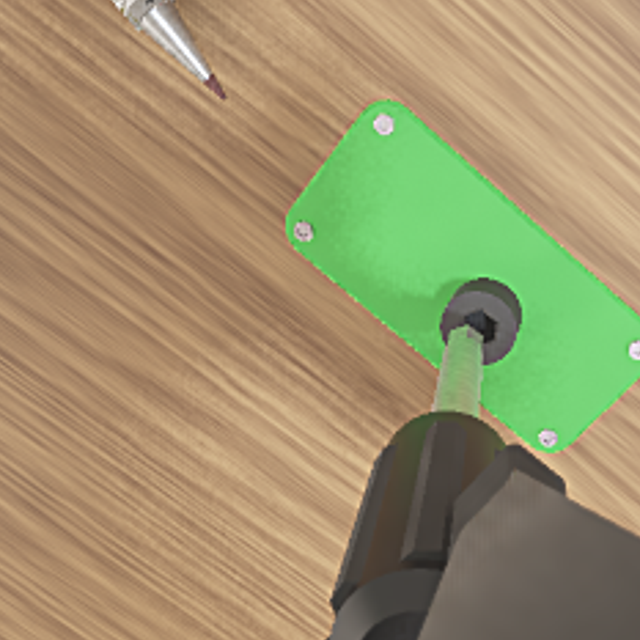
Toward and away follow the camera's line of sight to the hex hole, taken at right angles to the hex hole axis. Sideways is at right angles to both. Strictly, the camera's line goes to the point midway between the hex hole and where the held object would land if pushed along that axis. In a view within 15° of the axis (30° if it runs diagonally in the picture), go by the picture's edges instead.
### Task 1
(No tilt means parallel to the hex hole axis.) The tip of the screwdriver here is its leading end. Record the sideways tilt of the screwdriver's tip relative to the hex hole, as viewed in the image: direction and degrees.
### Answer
Left, 5°

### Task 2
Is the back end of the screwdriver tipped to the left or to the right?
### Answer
right

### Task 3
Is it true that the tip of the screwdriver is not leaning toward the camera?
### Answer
Yes

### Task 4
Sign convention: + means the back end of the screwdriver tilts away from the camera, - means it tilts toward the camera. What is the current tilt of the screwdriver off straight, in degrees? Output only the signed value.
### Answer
-6

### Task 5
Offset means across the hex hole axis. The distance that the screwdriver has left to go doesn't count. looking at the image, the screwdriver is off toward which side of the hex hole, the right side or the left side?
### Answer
the left side
